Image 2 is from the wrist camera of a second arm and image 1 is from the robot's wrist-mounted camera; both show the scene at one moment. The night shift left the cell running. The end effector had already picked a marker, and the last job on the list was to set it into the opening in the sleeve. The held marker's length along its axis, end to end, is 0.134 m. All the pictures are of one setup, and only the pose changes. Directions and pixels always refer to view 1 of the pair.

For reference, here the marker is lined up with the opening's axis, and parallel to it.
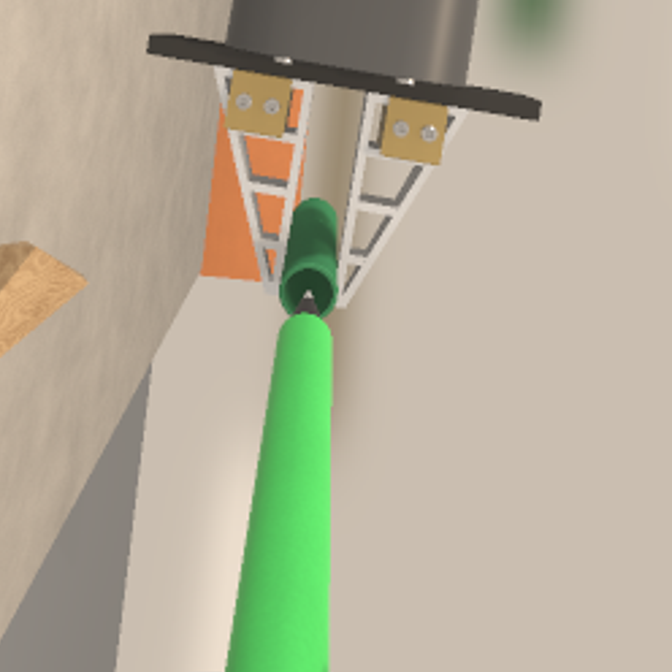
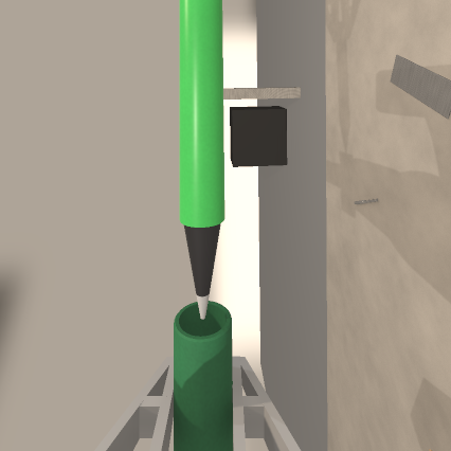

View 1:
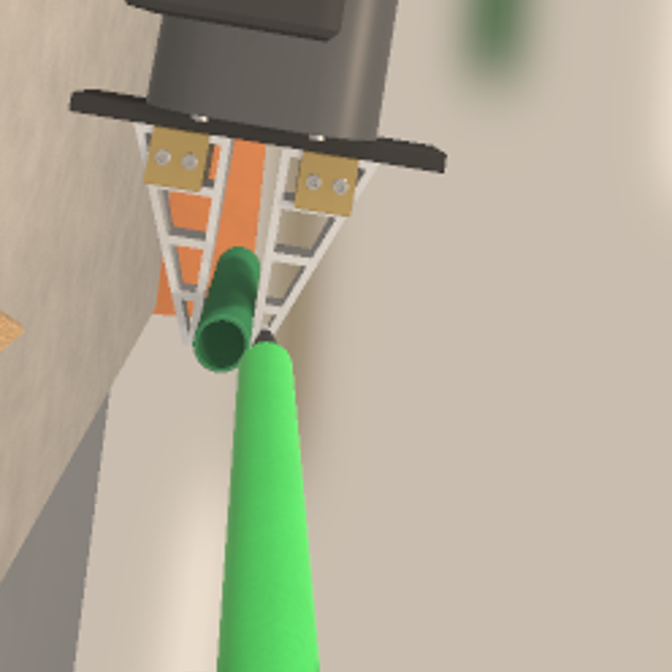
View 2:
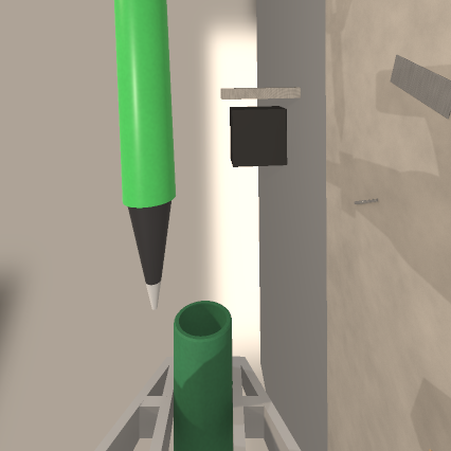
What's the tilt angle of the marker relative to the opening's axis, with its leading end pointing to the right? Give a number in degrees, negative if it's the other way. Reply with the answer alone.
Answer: -2
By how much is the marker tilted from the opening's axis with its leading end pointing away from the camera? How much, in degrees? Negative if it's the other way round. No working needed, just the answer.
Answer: +3
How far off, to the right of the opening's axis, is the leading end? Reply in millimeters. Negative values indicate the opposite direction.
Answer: +10.8
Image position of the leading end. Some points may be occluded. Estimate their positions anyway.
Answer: (264, 326)
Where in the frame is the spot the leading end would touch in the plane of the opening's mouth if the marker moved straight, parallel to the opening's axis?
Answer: (266, 312)

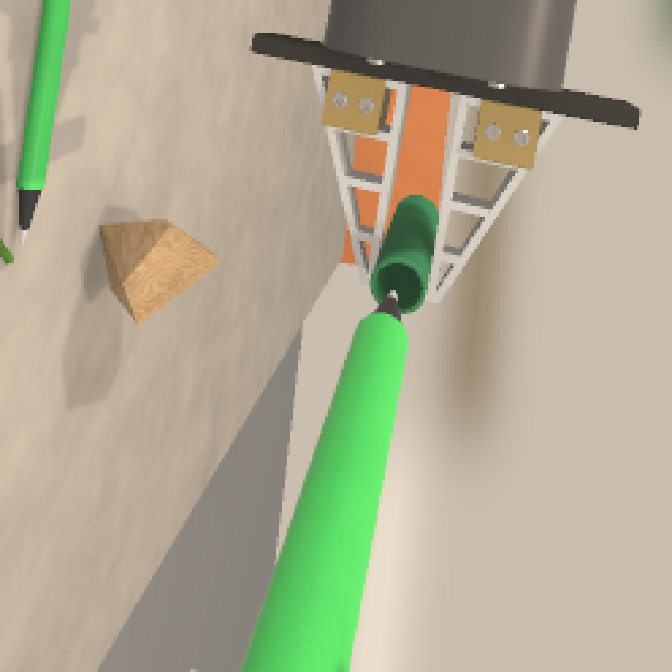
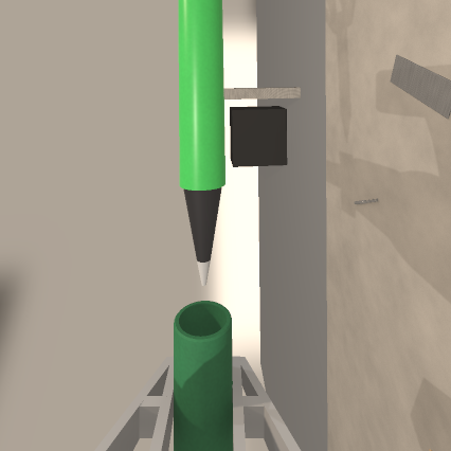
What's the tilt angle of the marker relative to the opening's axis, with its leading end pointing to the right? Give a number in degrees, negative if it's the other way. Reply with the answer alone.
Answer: 0
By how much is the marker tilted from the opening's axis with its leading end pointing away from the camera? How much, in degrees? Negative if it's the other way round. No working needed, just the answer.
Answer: 0
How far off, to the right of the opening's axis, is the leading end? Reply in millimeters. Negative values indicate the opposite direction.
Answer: -0.8
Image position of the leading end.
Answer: (393, 292)
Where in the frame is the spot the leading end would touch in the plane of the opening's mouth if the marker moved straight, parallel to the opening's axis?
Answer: (397, 277)
